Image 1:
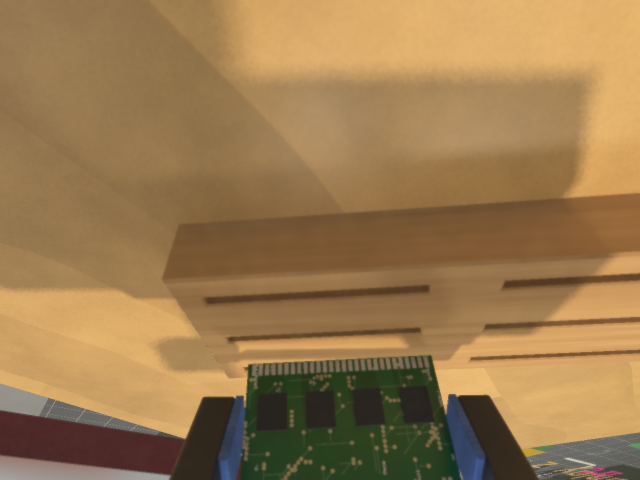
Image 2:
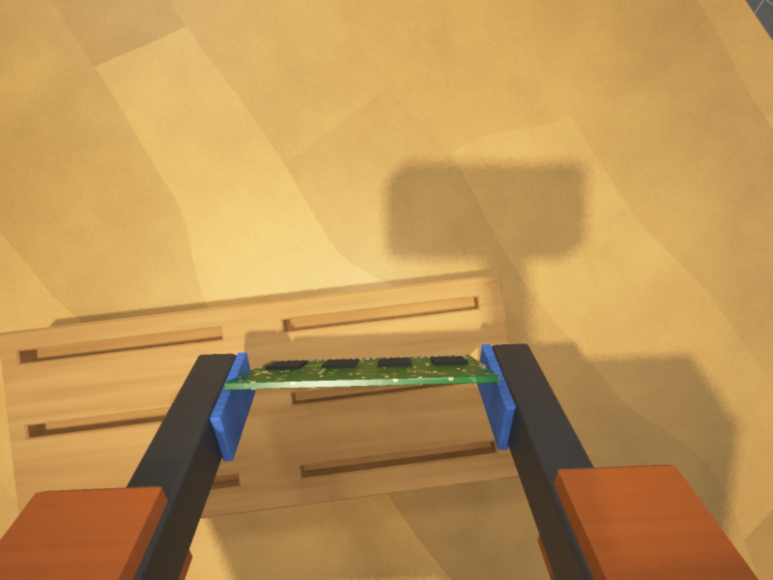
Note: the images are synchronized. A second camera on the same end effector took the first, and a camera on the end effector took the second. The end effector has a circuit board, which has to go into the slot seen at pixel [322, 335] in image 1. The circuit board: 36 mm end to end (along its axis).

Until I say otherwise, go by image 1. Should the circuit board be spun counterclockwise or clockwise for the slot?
Counterclockwise
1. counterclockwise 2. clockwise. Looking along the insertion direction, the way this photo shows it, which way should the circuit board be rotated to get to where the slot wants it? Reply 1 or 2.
1
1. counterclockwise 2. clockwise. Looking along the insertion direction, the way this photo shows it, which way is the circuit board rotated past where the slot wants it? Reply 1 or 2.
2
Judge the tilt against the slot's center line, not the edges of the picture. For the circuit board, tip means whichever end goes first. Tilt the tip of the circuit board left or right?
Right
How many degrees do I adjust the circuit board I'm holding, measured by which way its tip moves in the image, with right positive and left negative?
2°
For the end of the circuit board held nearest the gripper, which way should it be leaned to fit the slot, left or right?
left
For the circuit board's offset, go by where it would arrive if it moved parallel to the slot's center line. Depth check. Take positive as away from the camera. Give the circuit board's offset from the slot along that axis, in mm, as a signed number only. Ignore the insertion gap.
+9
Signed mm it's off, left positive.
-5 mm
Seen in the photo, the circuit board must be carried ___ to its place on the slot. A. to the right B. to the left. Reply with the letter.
B
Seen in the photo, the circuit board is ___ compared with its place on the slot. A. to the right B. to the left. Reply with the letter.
A
